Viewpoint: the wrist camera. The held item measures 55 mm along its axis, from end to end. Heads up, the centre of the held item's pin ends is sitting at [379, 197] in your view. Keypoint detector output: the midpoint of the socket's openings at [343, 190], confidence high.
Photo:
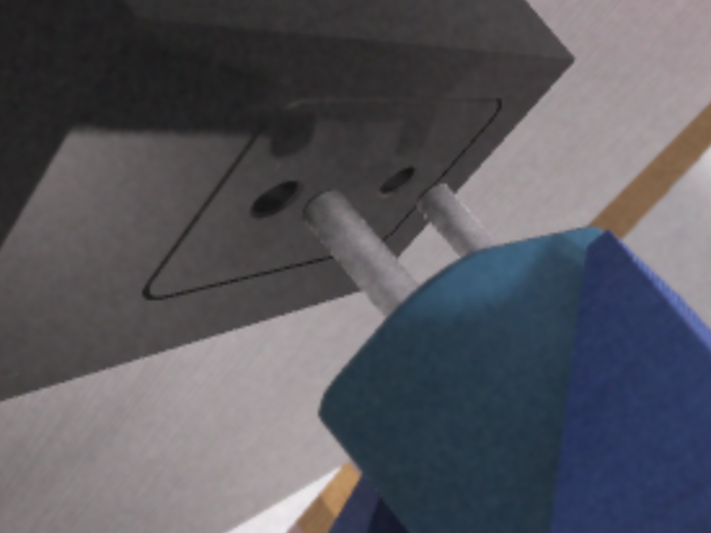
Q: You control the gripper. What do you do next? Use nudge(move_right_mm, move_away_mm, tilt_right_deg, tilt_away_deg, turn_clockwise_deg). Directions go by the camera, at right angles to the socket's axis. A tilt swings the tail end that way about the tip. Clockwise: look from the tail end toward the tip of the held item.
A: nudge(-2.6, 3.1, -3, 2, -5)
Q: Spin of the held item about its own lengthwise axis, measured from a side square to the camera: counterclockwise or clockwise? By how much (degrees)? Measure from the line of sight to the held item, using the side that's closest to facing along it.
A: 30° counterclockwise
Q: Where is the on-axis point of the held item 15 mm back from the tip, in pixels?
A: [466, 298]
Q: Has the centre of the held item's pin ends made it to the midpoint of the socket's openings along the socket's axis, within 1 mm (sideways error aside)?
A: no
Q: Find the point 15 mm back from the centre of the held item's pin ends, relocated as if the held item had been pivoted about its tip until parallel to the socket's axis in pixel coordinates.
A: [461, 304]
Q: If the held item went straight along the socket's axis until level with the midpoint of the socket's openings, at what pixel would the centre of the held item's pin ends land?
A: [356, 167]
